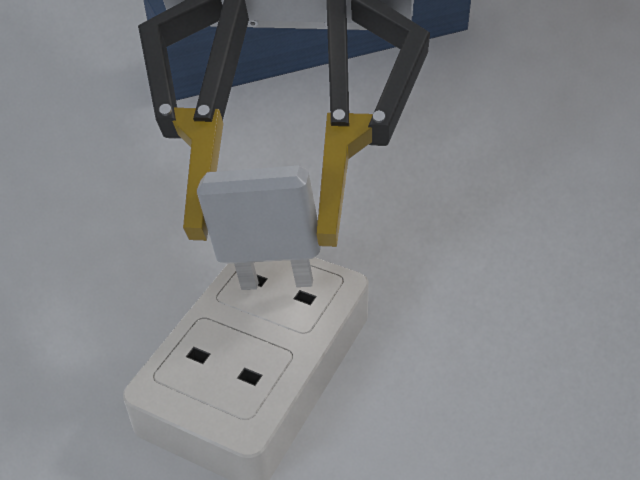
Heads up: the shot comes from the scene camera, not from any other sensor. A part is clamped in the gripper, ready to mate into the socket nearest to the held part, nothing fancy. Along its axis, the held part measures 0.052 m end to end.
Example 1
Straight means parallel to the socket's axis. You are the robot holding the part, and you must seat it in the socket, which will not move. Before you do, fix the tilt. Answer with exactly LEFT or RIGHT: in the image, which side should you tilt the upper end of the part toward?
RIGHT

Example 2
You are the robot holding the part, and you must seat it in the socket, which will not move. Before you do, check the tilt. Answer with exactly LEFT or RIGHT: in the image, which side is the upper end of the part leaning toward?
LEFT

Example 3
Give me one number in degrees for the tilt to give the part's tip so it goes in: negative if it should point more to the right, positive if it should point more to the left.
+7°

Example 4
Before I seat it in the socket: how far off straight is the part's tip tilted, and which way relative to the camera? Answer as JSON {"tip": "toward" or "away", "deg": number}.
{"tip": "toward", "deg": 8}

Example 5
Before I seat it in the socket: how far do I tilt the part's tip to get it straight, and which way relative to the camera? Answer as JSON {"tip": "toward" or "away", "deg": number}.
{"tip": "away", "deg": 8}

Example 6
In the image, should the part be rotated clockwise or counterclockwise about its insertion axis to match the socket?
clockwise

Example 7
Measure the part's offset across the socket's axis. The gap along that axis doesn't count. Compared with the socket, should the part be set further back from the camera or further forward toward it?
Further back

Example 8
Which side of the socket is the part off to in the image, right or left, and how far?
Left, 1.1 mm

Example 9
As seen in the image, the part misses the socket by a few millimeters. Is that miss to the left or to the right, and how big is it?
To the left, 1.1 mm
